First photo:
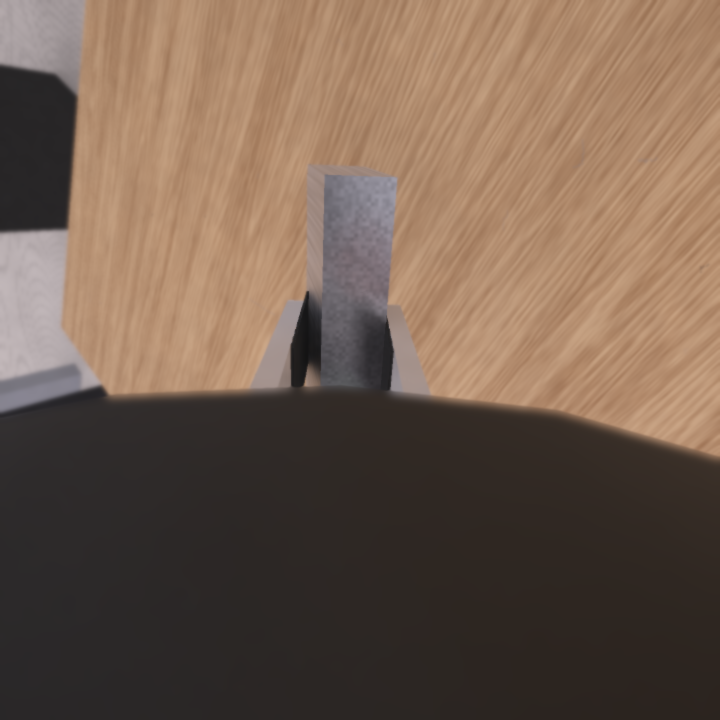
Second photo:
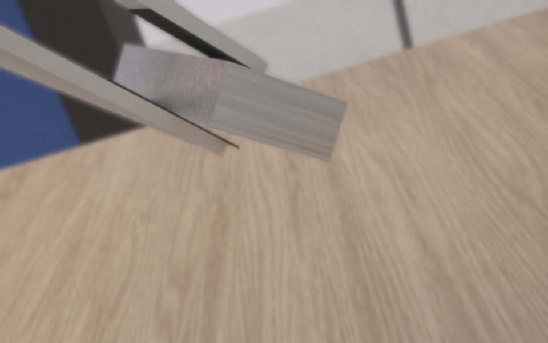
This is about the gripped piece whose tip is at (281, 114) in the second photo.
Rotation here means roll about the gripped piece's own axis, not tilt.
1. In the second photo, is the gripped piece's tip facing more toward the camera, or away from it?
toward
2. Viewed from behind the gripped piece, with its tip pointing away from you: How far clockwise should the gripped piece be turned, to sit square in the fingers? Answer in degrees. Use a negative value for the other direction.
-11
